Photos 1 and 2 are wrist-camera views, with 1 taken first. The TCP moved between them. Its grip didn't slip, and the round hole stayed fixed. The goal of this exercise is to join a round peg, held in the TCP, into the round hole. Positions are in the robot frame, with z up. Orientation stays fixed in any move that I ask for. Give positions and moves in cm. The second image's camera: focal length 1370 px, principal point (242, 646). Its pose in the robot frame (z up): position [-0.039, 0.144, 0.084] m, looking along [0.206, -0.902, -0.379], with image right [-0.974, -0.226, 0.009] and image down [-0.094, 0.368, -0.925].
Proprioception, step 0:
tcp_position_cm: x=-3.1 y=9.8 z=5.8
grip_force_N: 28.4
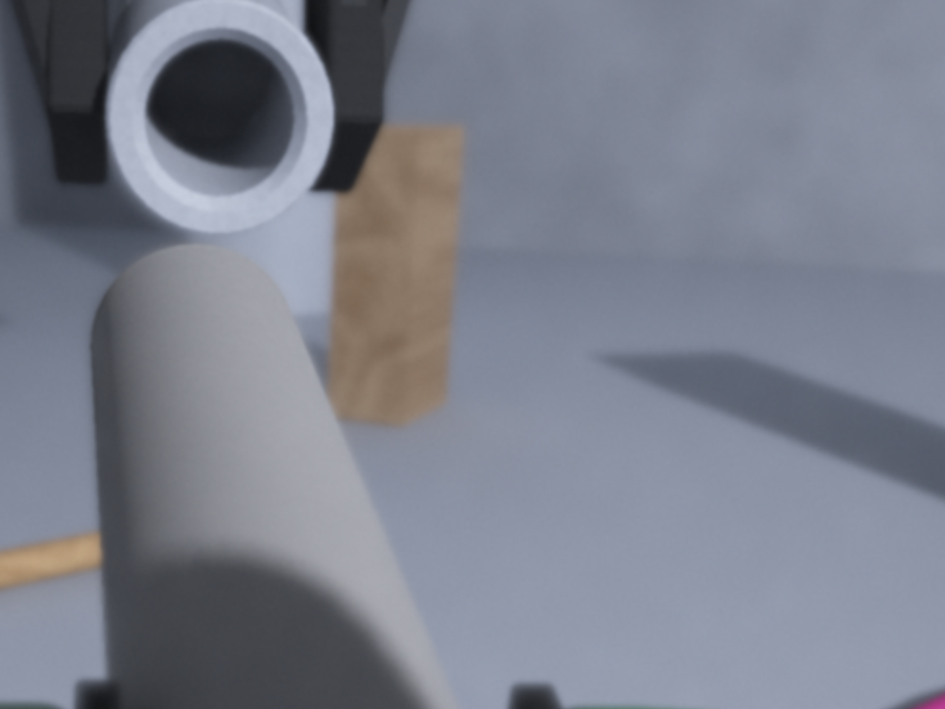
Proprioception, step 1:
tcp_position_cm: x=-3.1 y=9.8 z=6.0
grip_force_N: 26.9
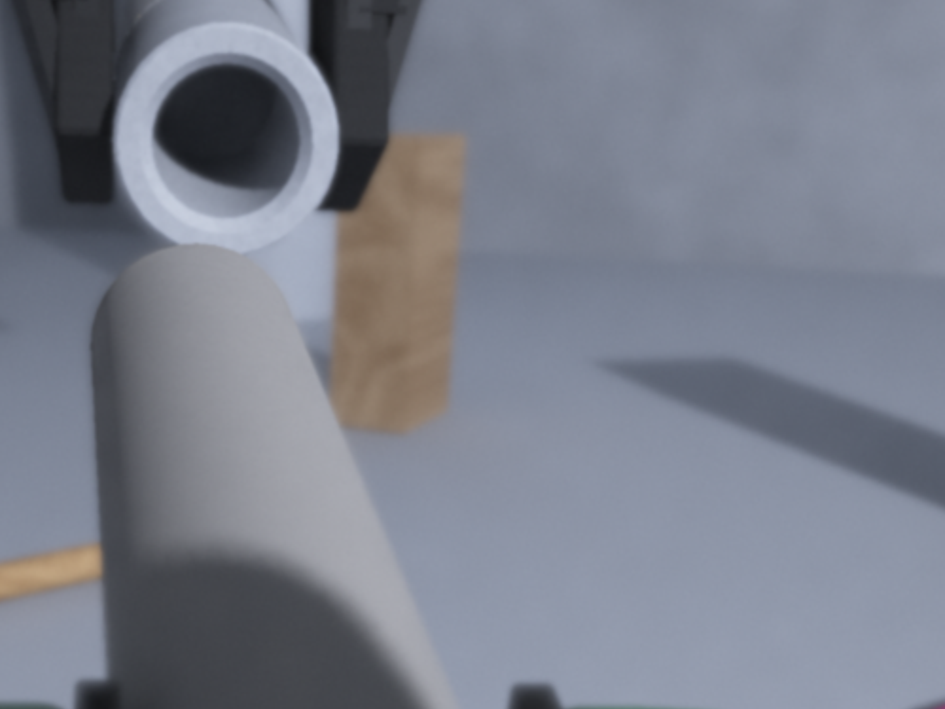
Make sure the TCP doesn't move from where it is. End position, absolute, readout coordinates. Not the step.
x=-3.1 y=9.8 z=6.0

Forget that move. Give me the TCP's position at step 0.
x=-3.1 y=9.8 z=5.8

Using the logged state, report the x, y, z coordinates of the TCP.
x=-3.1 y=9.8 z=6.0
